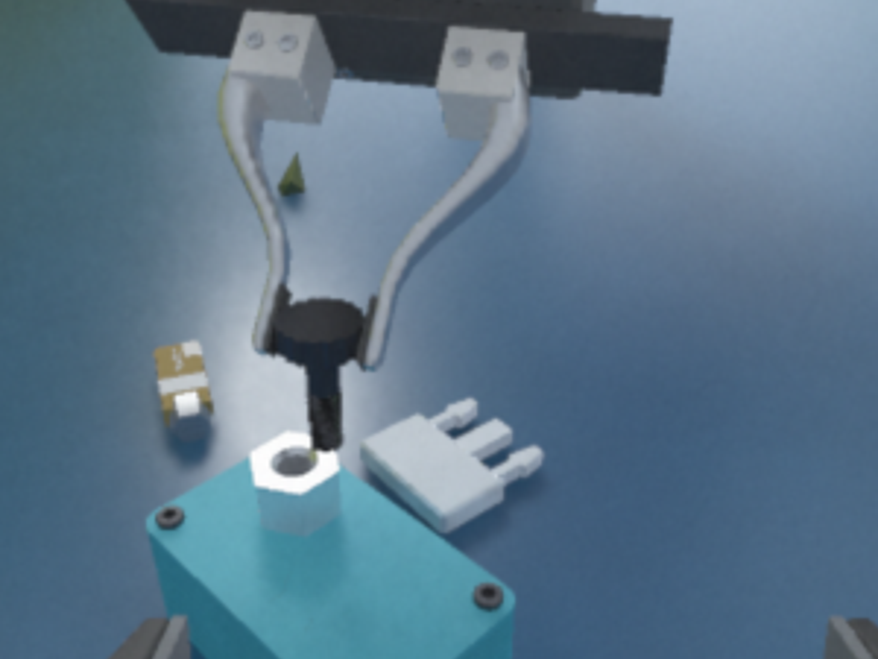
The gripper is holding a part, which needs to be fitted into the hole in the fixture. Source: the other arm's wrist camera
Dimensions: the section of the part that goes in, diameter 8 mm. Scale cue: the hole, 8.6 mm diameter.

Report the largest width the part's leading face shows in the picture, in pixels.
34
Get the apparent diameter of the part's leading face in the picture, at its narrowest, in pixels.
21
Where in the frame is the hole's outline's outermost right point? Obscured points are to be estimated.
[312, 459]
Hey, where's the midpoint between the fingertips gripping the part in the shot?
[314, 360]
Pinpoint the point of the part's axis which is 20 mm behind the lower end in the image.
[322, 370]
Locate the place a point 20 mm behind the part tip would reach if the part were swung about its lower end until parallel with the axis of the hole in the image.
[320, 373]
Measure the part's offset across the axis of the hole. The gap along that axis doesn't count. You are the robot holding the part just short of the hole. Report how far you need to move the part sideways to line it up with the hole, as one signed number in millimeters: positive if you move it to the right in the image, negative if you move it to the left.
-7.7 mm
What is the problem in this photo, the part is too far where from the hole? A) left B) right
B
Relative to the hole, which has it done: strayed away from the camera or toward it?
toward
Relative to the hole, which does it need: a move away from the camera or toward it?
away
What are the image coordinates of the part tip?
[326, 443]
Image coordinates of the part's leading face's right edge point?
[343, 442]
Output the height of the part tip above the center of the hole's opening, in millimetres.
6.3
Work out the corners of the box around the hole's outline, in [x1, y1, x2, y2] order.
[275, 449, 312, 474]
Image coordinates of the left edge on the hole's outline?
[275, 463]
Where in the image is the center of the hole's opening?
[294, 461]
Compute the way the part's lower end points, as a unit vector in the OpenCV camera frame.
[-0.02, 0.86, 0.51]
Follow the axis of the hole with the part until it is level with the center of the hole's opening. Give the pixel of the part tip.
[328, 464]
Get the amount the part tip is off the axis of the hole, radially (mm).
8.1
